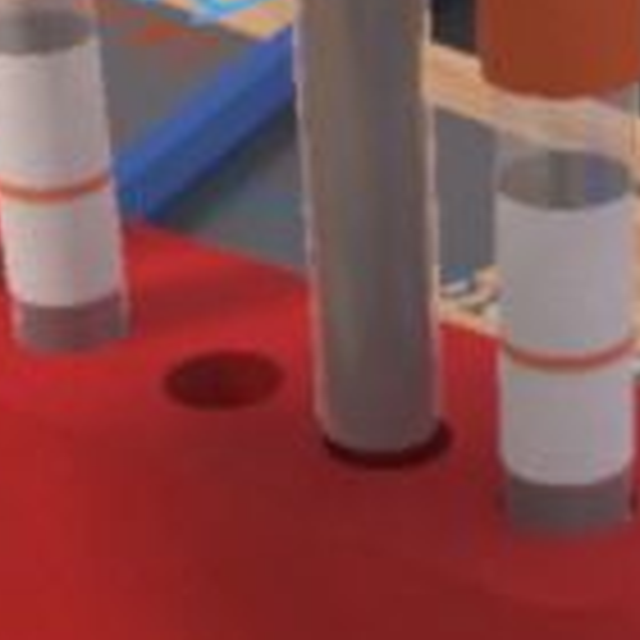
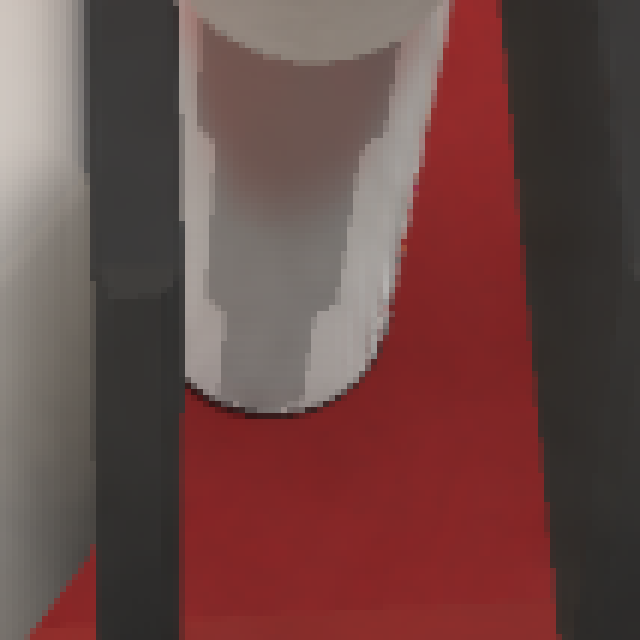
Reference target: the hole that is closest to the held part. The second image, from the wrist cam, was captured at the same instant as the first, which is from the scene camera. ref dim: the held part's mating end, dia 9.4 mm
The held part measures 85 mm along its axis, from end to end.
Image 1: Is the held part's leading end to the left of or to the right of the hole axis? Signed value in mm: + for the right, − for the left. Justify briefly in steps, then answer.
Tip at (381, 423), hole at (387, 438)
Gap along the axis ≈ 1.6 mm
Pushed straight in, it lands at (382, 442)
Its miss has a component of 5.4 px to the left
Scale that way ≈ 13.09 px/mm
Offset = 5.4 / 13.09 = 0.4 mm
Final answer: -0.4

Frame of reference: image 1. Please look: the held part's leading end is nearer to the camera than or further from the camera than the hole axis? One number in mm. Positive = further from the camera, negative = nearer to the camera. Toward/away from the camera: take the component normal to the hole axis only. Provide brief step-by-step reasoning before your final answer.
Image 1: tip at (381, 423), hole at (387, 438)
Image 2: tip at (270, 302), hole at (267, 298)
Let g be the gap along the axis, d the offset away from image 1's camera, and s the offset to the right in image 1
s ≈ -0.4 mm
In image 1 it looks 1.1 mm out along the axis: 0.87 g + 0.49 d = 1.1
In image 2 it looks 0.1 mm across the axis (right is positive): -0.77 d + 0.64 s = 0.1
Solving: g = 1.5 mm, d = -0.5 mm
Final answer: -0.5
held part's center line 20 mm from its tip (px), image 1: (368, 176)
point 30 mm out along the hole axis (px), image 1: (368, 60)
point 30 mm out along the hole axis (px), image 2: (294, 44)
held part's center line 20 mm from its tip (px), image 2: (287, 142)
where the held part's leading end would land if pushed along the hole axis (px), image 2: (268, 314)
